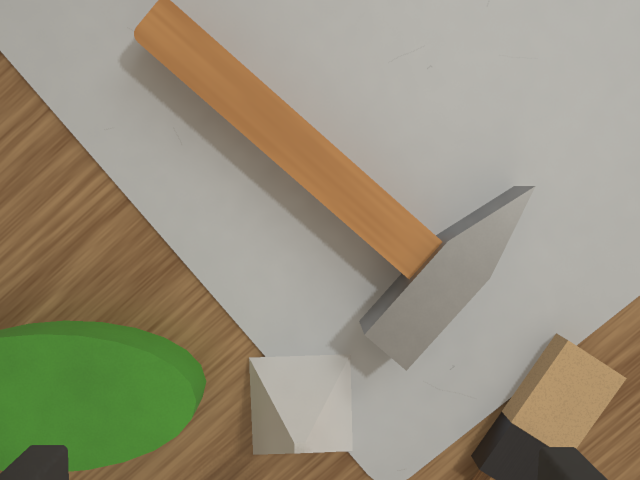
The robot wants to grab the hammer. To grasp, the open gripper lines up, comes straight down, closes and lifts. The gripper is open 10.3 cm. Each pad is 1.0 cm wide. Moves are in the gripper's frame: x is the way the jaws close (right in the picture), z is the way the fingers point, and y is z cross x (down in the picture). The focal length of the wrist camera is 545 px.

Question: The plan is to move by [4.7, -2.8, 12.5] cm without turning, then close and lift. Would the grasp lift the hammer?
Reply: Yes.

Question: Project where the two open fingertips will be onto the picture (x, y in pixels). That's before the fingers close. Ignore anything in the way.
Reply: [298, 265] and [528, 267]
